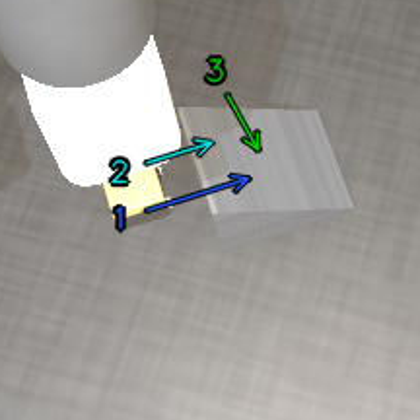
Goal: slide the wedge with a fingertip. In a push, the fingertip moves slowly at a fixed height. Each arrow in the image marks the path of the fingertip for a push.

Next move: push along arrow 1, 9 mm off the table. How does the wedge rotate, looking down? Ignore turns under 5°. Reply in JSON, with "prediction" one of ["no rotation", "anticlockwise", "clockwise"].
{"prediction": "no rotation"}
